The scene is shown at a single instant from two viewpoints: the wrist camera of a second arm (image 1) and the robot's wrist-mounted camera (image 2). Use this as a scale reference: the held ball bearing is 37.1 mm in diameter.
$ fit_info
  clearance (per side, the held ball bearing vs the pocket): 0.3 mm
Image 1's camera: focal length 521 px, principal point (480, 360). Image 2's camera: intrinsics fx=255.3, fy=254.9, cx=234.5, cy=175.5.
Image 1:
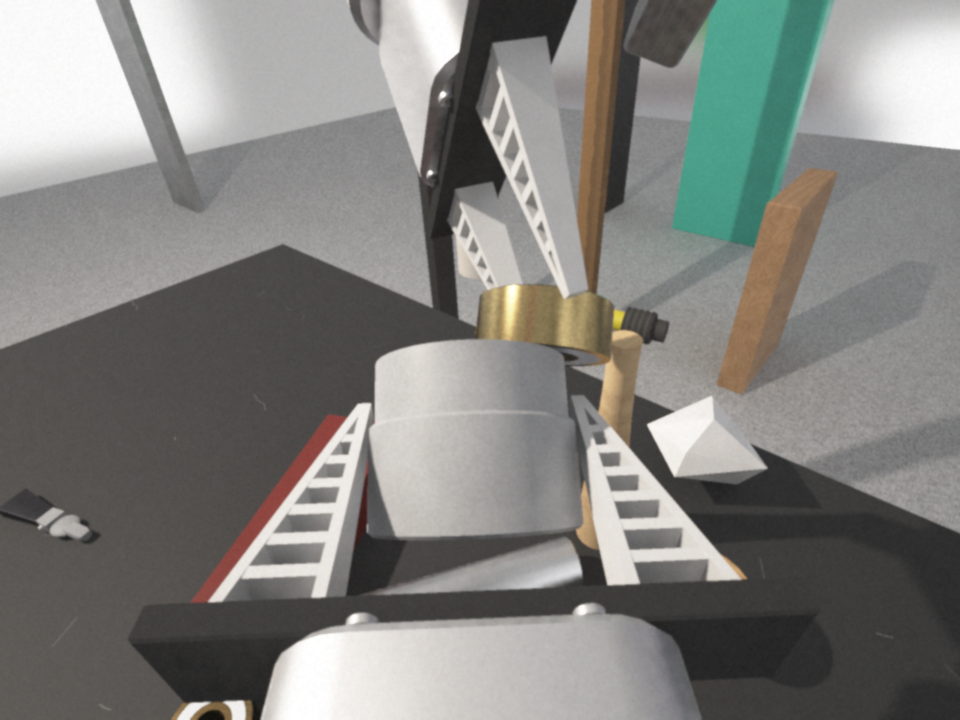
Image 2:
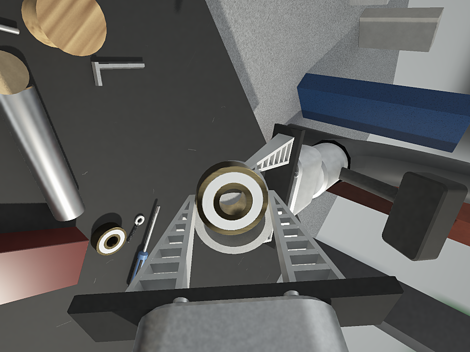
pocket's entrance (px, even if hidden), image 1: (470, 365)
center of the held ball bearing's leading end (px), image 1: (541, 355)
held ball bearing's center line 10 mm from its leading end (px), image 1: (544, 319)
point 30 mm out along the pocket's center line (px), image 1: (466, 260)
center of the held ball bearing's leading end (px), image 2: (229, 193)
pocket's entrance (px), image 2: (234, 220)
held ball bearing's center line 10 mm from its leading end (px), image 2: (231, 199)
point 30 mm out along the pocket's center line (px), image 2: (235, 252)
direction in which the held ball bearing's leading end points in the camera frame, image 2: [-0.16, -0.23, 0.96]
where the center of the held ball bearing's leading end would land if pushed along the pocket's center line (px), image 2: (229, 190)
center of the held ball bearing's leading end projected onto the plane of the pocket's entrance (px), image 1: (542, 368)
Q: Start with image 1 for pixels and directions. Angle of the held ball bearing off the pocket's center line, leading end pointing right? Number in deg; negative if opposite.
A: -9
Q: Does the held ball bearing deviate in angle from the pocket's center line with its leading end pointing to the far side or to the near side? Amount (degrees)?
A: far side, 6 deg
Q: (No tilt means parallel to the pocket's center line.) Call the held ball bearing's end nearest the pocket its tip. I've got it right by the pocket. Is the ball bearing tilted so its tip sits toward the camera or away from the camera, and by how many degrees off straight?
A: Tip away from the camera, 6°
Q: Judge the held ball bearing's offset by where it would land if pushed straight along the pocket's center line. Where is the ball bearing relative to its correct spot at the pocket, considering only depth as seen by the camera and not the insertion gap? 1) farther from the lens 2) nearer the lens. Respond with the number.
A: 1
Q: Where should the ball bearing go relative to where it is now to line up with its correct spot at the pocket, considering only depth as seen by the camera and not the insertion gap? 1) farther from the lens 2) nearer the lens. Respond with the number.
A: 2
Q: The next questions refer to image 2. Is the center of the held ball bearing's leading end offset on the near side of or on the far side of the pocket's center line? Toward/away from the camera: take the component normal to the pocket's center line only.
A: near side
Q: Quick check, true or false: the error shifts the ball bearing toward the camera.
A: True
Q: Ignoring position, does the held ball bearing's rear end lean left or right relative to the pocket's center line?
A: right
